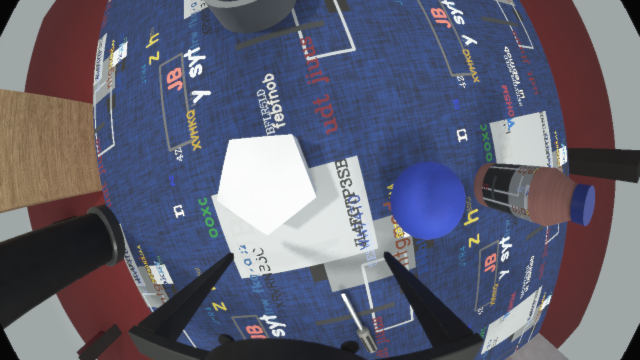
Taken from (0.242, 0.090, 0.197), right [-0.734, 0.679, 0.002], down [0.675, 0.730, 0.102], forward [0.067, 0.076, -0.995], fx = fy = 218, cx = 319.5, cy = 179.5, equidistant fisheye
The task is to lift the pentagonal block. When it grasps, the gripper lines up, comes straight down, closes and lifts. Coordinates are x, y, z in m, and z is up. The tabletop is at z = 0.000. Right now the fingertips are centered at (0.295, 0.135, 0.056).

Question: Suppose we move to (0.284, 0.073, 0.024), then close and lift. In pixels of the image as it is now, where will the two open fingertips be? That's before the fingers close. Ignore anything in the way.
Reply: (208, 179) and (335, 176)

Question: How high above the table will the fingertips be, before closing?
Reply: 0.024 m

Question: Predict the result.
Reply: It's held firmly, and lifts cleanly.
